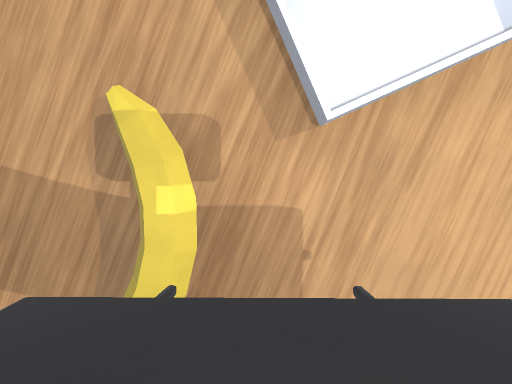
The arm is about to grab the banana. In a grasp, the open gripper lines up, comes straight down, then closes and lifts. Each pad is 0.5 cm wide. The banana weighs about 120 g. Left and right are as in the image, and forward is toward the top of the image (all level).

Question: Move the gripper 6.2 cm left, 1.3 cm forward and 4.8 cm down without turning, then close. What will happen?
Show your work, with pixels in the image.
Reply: Open fingertips: [102, 239] and [232, 239]
Their height above the table: 1.0 cm
Way in: clear.
The fingers overlap it by 2.1 cm from their tips.
Width at the pads: 3.5 cm
Once gripped, the pads press on it about 5° from head-on.
Weight: about 120 g
Center of mass: [151, 241], 1.0 cm horizontally from the middle of where it's gripped
The pads can hold that.
Answer: It's held firmly, and lifts cleanly.

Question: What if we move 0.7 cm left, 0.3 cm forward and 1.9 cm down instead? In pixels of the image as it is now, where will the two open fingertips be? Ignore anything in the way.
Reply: [172, 270] and [328, 271]
